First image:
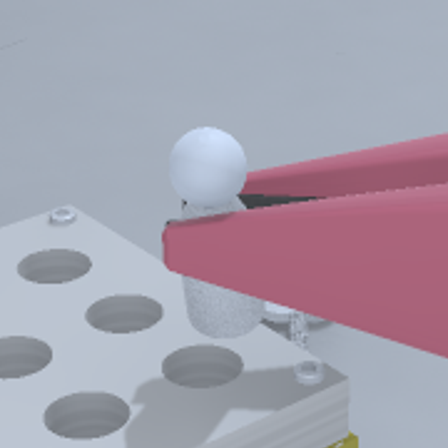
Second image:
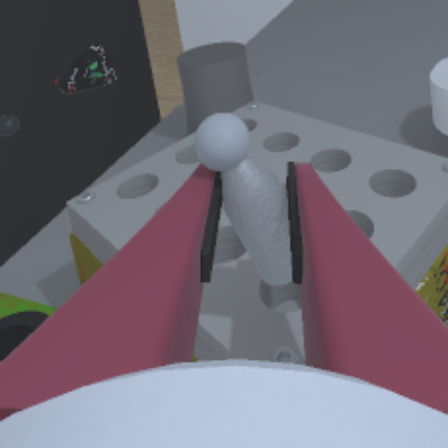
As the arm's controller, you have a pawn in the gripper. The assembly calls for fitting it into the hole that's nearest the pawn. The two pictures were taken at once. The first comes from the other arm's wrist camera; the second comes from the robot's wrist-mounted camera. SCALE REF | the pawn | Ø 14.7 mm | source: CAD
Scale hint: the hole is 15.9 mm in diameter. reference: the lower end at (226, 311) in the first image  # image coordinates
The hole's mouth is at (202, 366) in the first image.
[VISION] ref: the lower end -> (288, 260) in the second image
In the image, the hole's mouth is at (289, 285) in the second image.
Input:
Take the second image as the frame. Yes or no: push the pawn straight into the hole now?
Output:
No. Swing the pawn's back end 18 degrees to the right and 2 degrees toward the viewer, pivoting on its lower end. Move the pawn 0.8 mm to the left and 5.1 mm away from the viewer. Then guide it straight in.
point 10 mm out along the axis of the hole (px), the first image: (199, 320)
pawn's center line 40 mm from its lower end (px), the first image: (205, 147)
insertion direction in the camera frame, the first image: [-0.01, 0.78, 0.63]
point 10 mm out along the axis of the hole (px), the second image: (283, 252)
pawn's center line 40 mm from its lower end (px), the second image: (213, 125)
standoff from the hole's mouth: 11.7 mm
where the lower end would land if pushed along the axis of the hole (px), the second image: (294, 301)
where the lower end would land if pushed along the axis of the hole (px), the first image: (228, 364)
